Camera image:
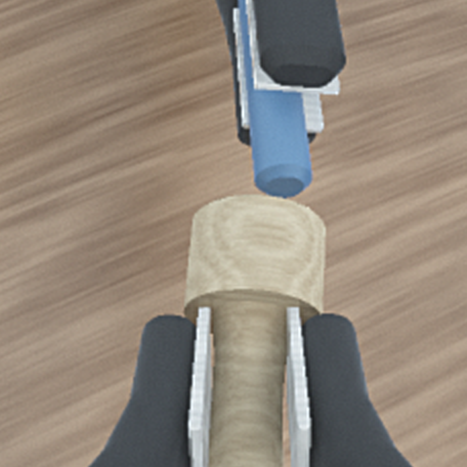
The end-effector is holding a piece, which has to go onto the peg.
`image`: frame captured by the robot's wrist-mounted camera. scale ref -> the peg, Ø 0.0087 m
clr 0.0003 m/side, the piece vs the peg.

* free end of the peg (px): (284, 187)
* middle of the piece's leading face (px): (258, 226)
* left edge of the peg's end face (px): (264, 189)
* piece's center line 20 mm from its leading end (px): (249, 361)
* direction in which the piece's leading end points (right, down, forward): [0.07, -0.95, 0.31]
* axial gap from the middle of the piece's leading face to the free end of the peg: 0.87 cm
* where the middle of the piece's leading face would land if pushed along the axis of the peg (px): (254, 175)
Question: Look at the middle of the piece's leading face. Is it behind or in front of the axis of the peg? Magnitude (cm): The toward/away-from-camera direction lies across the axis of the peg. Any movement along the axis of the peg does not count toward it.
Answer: 0.41 cm in front
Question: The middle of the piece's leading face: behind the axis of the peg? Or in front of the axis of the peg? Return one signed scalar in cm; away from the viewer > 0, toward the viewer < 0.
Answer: -0.41
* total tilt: 8 degrees
